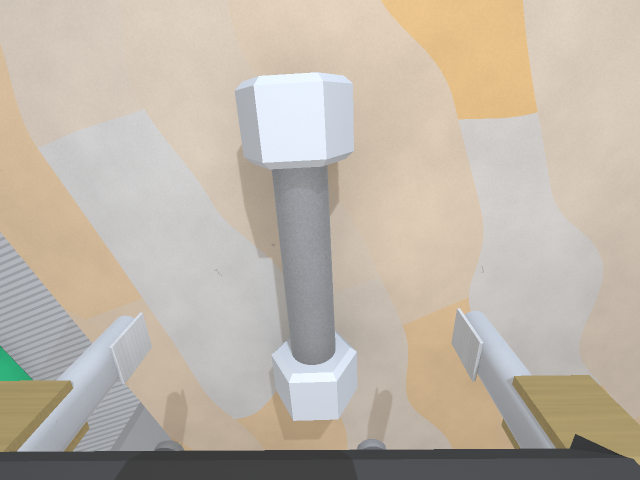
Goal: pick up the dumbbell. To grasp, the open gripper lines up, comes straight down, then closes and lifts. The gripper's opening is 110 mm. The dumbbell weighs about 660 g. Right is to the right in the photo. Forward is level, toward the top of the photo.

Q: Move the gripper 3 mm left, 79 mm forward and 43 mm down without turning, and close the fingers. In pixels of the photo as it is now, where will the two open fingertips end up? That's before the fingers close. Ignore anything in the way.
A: (155, 95) and (436, 88)

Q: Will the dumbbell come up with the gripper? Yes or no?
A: No

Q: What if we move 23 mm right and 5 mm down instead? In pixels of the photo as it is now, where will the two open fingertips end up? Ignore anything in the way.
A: (216, 321) and (511, 317)

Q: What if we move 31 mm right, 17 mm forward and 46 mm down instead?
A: (254, 239) and (488, 235)

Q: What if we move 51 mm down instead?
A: (198, 266) and (415, 262)

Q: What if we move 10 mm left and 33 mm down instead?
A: (163, 283) and (404, 279)
